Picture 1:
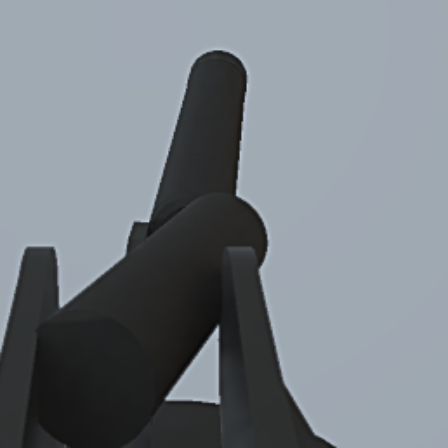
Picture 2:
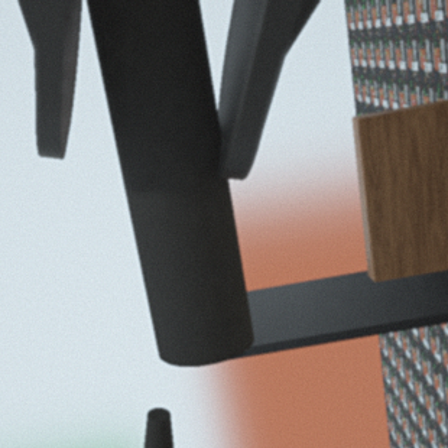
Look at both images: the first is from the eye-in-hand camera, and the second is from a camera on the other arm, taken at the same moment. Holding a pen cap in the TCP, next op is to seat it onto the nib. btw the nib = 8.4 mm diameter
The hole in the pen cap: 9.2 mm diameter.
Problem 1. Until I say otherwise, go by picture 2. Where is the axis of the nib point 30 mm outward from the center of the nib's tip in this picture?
(158, 135)
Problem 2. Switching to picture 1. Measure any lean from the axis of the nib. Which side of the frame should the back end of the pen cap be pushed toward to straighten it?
Right
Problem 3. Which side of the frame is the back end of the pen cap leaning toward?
Left
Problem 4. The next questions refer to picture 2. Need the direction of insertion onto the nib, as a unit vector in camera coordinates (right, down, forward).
[0.00, 0.86, 0.51]
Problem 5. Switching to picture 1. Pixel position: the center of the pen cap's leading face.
(222, 238)
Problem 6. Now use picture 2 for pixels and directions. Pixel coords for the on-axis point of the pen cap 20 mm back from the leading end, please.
(175, 178)
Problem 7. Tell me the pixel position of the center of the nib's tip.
(158, 414)
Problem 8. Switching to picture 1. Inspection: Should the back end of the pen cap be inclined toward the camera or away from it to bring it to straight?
The back end should be inclined 9° away from the camera.
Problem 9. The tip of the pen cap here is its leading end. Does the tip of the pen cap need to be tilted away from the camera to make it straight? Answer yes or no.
no
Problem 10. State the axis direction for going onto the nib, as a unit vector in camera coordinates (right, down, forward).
[0.12, -0.24, 0.96]
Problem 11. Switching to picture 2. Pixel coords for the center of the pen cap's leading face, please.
(206, 348)
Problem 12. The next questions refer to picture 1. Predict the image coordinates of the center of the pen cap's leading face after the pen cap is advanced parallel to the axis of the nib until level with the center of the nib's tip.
(222, 233)
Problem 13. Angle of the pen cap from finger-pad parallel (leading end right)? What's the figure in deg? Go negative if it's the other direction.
+18
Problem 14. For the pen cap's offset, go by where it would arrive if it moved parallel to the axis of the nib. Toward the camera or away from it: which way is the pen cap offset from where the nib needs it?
Toward
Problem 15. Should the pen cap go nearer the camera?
No
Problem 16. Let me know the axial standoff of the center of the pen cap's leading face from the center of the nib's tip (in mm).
1.5
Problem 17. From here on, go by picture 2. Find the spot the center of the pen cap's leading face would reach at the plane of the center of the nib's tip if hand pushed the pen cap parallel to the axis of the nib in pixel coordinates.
(206, 359)
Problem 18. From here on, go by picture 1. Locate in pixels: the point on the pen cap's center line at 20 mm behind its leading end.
(177, 285)
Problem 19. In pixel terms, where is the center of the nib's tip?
(175, 312)
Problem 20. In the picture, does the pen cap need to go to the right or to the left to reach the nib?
It needs to go to the left.
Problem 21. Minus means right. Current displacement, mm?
-4.3 mm
